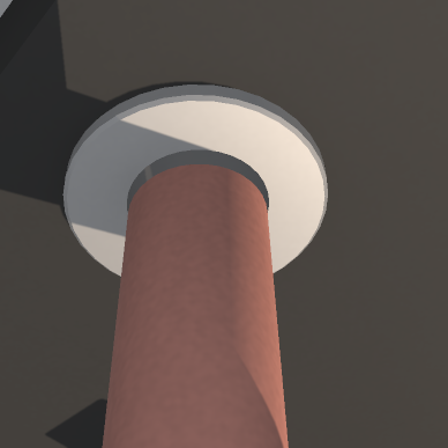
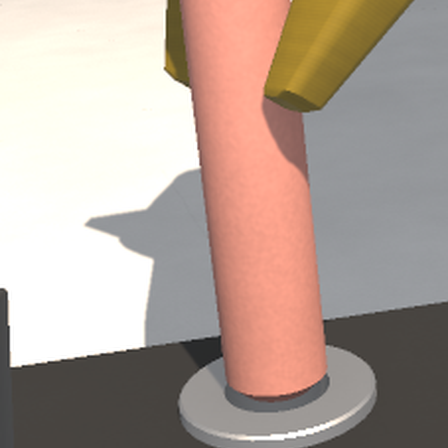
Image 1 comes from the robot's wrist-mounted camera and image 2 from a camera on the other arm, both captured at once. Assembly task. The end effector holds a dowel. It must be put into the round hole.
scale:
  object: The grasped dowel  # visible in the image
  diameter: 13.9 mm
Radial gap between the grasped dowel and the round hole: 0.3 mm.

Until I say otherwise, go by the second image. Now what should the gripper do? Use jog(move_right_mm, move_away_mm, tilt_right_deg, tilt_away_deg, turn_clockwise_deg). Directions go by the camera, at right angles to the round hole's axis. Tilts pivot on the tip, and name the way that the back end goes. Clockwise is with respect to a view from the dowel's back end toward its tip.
jog(-0.2, -0.1, 0, 0, 0)
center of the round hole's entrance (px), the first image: [198, 205]
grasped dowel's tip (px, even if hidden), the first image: [198, 204]
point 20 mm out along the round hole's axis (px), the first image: [197, 363]
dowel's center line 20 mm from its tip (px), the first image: [197, 363]
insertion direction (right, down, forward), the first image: [-0.13, -0.58, 0.80]
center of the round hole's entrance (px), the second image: [277, 385]
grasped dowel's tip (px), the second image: [277, 384]
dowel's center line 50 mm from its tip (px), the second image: [238, 26]
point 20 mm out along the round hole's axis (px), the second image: [261, 249]
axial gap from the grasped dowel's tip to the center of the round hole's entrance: 0.0002 m
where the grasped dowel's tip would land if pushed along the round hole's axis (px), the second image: [278, 385]
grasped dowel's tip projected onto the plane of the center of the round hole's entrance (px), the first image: [198, 203]
